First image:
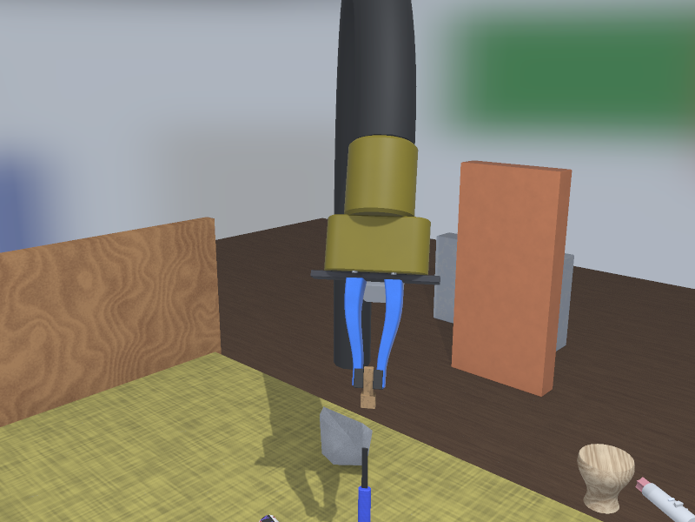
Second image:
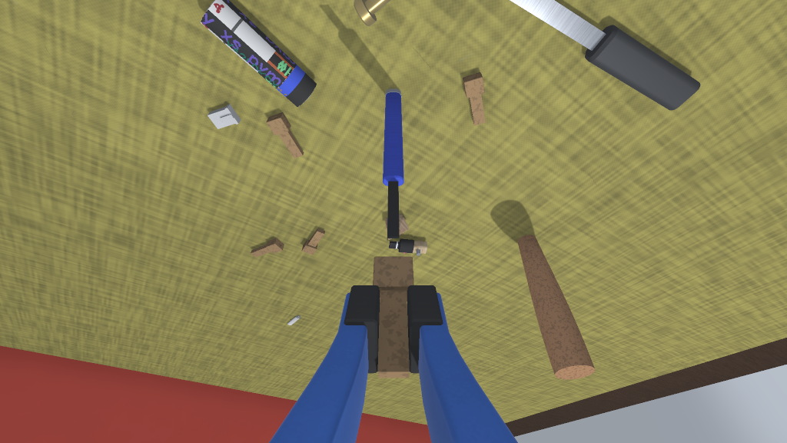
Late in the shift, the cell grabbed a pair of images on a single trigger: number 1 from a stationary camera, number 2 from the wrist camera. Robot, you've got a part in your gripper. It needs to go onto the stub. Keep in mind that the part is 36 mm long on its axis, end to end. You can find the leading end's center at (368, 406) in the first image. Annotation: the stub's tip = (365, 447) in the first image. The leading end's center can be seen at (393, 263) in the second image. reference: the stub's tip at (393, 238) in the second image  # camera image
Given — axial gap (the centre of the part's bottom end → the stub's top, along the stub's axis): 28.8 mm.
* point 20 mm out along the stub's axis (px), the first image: (365, 426)
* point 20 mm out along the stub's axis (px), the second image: (393, 276)
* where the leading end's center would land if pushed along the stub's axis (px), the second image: (393, 205)

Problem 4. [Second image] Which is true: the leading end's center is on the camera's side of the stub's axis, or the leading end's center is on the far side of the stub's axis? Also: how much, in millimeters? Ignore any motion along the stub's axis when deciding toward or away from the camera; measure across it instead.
19.6 mm to the camera's side

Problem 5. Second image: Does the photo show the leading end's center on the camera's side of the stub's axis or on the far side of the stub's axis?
camera's side
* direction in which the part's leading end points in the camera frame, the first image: [0.00, 0.97, 0.26]

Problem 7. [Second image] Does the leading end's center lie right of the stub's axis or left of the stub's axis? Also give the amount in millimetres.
0.0 mm
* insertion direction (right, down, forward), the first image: [0.00, 0.97, 0.26]
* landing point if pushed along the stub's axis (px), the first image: (368, 436)
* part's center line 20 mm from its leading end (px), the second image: (393, 318)

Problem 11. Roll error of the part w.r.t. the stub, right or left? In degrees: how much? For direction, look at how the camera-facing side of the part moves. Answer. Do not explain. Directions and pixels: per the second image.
0°
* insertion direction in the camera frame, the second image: [0.00, -0.72, 0.70]
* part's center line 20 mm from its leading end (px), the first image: (368, 385)
